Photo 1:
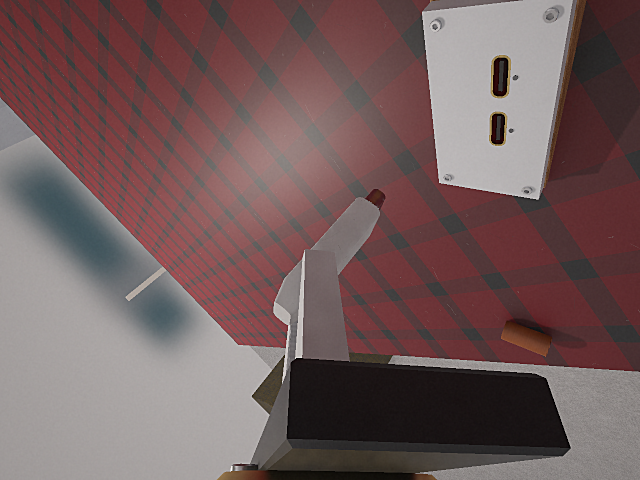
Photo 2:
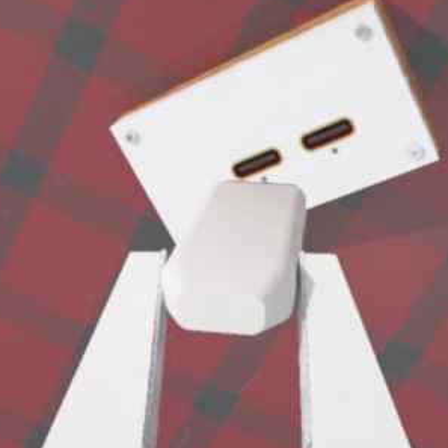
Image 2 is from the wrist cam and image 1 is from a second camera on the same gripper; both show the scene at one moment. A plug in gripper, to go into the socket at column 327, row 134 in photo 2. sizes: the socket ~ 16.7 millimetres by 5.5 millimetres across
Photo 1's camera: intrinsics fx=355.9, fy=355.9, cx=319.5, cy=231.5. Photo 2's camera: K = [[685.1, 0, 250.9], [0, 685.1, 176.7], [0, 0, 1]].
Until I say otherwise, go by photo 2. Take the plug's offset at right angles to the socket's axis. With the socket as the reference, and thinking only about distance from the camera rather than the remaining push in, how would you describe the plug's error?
Closer to the camera than the target
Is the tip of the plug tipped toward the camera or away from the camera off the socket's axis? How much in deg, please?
Away, 5 degrees
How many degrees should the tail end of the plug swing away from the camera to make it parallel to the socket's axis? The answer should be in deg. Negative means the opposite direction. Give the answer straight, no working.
5
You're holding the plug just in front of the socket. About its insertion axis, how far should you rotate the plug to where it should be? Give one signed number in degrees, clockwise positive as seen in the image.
-27°
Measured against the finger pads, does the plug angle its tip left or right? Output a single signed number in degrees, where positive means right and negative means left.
7
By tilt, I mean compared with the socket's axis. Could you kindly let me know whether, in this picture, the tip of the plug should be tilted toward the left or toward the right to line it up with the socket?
The tip should be tilted toward the right.
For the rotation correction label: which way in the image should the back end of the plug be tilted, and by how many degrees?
Left, 2°
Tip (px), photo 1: x=374, y=204
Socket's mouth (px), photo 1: x=500, y=77
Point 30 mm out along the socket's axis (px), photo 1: x=474, y=121
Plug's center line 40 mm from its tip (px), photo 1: x=300, y=292
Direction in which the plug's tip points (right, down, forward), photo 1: [0.60, -0.65, 0.47]
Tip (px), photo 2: x=260, y=193
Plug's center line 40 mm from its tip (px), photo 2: x=229, y=285
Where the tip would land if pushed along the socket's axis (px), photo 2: x=306, y=89
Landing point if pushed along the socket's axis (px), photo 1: x=461, y=77
